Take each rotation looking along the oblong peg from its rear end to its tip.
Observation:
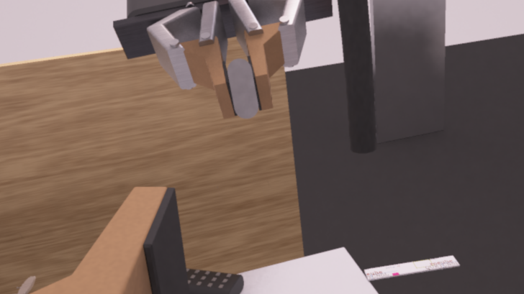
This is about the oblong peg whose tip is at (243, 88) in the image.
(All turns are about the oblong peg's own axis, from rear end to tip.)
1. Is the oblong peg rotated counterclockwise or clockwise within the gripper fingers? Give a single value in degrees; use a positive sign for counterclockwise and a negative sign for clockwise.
2

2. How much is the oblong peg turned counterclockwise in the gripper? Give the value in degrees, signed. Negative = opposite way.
2

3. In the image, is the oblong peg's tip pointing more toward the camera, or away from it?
Toward
